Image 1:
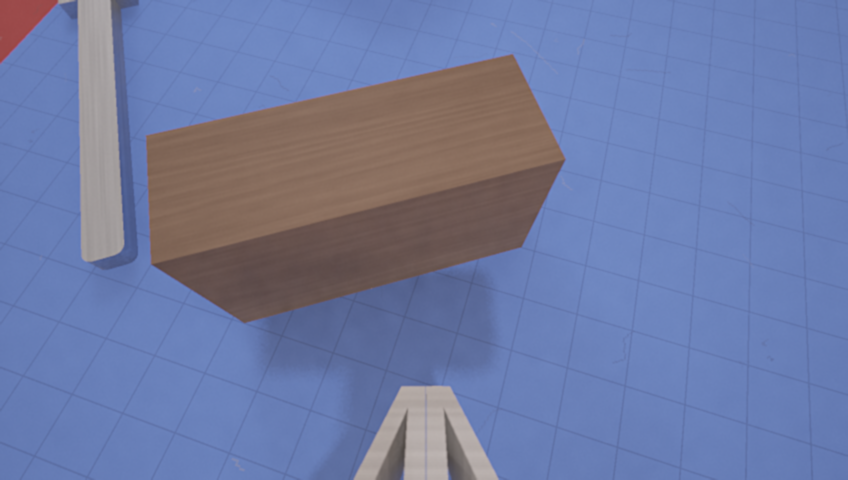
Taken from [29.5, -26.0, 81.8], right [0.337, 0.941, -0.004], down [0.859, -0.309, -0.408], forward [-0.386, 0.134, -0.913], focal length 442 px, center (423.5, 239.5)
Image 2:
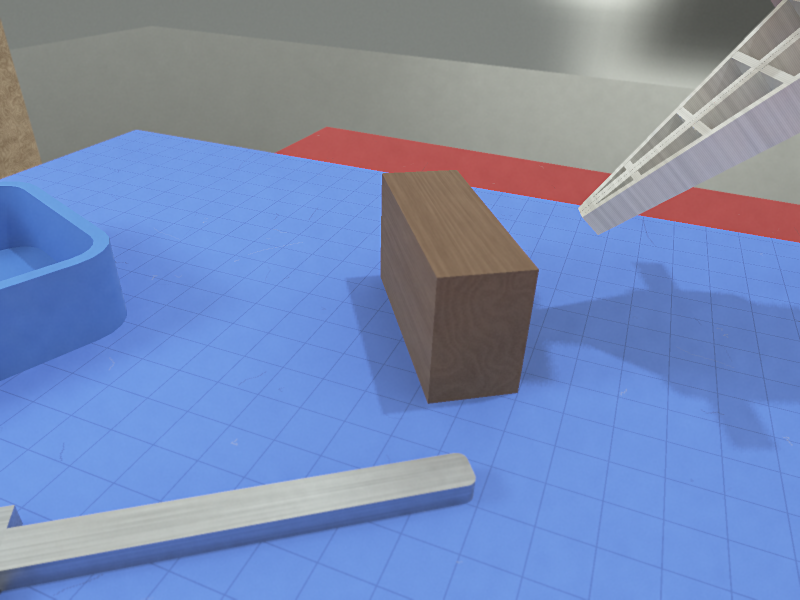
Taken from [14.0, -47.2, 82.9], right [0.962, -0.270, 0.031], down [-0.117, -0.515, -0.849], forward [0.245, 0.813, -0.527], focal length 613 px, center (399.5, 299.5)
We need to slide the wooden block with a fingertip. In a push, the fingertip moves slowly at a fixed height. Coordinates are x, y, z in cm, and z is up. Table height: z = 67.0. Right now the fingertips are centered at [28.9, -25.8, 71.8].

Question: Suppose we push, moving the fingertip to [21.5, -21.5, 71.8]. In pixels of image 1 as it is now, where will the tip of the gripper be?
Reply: [477, 97]

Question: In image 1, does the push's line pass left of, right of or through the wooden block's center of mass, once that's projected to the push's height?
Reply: Right of it

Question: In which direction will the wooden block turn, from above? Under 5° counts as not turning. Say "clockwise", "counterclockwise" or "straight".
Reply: counterclockwise
